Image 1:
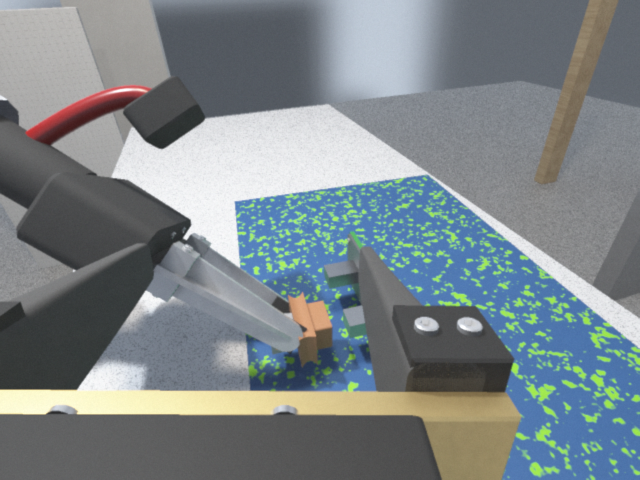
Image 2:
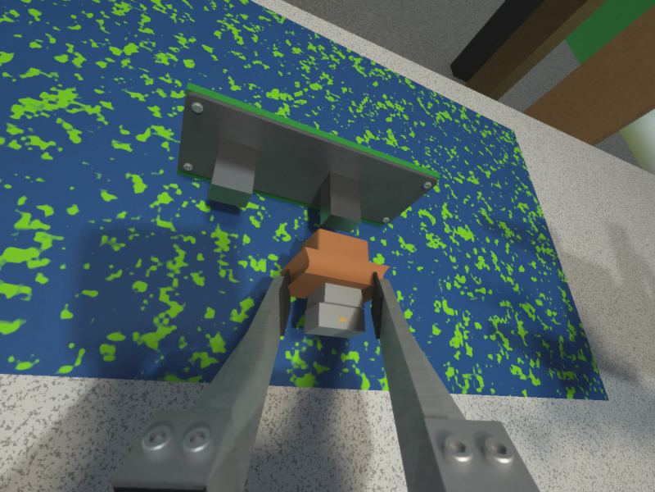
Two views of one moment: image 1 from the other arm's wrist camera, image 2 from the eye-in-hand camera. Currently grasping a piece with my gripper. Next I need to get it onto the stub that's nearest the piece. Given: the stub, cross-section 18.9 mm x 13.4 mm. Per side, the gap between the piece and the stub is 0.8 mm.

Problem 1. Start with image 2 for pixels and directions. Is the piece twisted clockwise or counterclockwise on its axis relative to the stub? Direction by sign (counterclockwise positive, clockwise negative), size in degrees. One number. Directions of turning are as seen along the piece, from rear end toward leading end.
-2
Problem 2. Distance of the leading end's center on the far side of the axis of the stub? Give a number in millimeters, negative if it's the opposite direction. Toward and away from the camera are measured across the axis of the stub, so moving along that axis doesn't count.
-2
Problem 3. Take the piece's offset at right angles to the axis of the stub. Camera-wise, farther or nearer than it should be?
Nearer
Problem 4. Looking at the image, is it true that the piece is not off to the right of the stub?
Yes
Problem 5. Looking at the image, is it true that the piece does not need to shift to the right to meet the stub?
No
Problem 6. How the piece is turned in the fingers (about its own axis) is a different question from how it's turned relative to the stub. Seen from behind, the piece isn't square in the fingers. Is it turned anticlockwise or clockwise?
clockwise
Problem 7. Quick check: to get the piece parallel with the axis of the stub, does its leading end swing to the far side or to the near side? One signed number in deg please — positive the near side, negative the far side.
0
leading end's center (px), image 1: (327, 323)
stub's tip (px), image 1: (346, 323)
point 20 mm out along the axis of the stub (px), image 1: (321, 329)
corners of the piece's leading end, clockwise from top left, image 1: (322, 299), (332, 326), (332, 347), (323, 319)
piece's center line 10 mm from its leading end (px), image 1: (315, 325)
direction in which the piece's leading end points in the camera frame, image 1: [0.97, -0.17, 0.19]
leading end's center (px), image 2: (333, 244)
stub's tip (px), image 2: (340, 224)
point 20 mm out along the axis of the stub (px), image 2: (341, 256)
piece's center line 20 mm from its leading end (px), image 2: (334, 279)
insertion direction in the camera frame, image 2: [-0.01, -0.89, 0.46]
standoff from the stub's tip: 14 mm
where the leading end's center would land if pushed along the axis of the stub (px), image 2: (333, 222)
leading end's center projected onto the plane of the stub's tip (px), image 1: (344, 319)
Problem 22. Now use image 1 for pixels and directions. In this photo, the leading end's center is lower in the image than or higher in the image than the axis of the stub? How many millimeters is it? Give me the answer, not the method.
4 mm higher
